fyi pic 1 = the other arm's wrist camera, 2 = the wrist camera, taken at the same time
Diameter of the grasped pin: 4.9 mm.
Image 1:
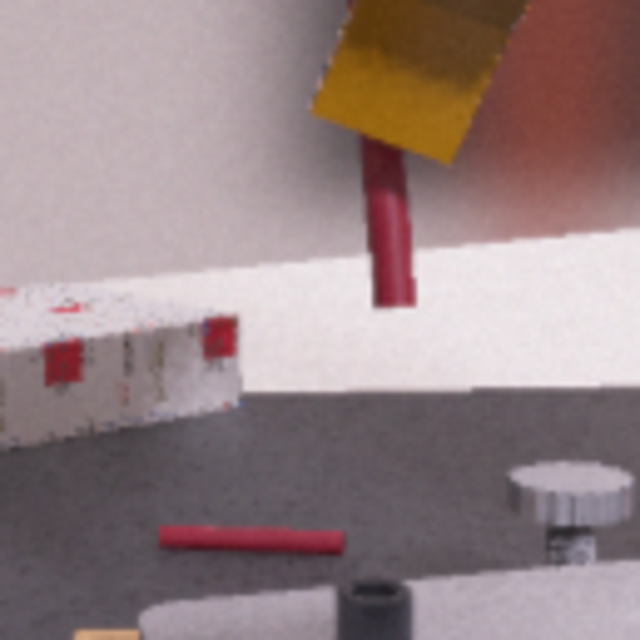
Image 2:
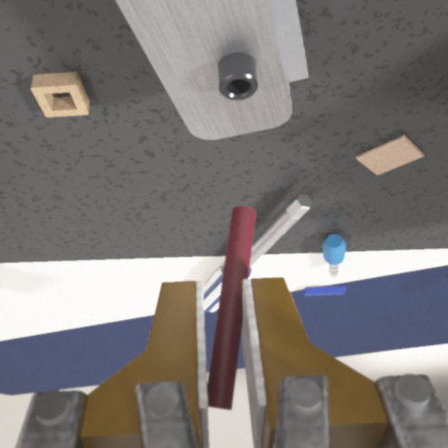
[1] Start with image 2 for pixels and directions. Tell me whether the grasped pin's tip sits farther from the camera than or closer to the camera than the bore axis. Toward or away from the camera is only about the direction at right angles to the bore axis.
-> closer
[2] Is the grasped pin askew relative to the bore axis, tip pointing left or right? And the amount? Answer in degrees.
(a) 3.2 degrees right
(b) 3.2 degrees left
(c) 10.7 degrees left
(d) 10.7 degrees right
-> d
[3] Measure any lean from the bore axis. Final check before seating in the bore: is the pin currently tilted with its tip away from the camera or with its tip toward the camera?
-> It is tilted with its tip 3.1° toward the camera.
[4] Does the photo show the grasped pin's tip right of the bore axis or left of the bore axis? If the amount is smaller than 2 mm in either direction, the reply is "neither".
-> neither
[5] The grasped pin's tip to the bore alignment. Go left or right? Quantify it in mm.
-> right, 1 mm
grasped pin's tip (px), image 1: (395, 308)
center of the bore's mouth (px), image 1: (374, 588)
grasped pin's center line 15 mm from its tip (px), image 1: (384, 177)
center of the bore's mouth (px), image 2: (238, 88)
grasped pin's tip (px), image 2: (244, 211)
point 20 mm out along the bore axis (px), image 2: (243, 161)
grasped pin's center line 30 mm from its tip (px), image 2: (224, 362)
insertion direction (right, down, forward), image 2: [-0.04, -0.91, 0.42]
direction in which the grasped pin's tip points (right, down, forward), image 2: [0.14, -0.93, 0.35]
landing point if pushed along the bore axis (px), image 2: (234, 80)
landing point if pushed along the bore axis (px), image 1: (396, 586)
